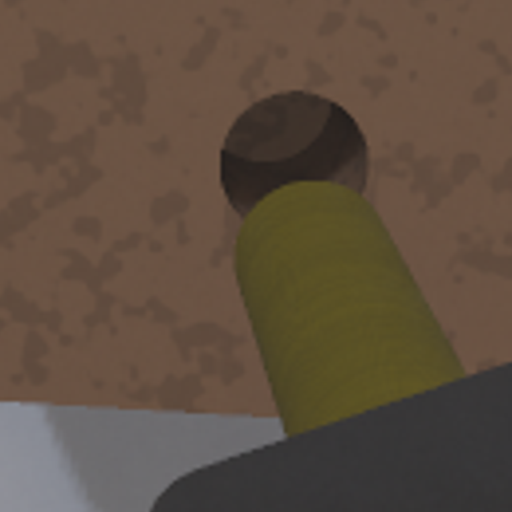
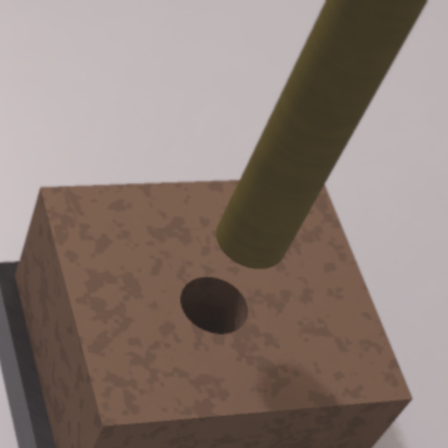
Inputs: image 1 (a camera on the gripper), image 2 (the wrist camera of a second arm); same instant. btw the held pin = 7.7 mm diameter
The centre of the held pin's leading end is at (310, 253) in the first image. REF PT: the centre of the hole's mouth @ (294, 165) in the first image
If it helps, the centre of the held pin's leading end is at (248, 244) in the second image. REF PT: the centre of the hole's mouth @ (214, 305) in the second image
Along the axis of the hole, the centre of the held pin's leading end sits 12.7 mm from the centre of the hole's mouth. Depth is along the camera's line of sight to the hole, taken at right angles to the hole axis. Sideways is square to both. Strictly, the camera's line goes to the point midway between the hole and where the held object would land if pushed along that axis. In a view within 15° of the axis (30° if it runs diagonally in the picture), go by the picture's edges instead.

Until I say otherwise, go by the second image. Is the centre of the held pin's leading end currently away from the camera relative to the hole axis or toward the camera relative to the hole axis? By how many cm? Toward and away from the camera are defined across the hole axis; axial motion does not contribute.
0.1 cm toward
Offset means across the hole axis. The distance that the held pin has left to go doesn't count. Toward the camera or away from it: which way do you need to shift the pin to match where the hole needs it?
Away
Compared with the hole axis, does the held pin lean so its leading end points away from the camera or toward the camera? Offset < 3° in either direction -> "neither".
neither
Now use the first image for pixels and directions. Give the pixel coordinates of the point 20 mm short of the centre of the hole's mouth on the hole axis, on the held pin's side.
(341, 276)
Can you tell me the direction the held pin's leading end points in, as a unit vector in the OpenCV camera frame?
[-0.17, -0.39, 0.91]
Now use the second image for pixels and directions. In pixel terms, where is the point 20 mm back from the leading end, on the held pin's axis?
(318, 110)
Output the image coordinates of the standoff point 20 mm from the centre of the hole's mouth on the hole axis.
(273, 191)
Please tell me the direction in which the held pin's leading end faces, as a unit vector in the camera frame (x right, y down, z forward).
[-0.18, 0.55, 0.82]
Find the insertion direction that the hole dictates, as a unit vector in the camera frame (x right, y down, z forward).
[-0.18, 0.54, 0.82]
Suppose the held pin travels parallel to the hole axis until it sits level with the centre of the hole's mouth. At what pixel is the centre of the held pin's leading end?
(213, 313)
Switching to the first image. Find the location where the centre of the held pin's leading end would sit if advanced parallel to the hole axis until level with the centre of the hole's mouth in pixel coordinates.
(283, 185)
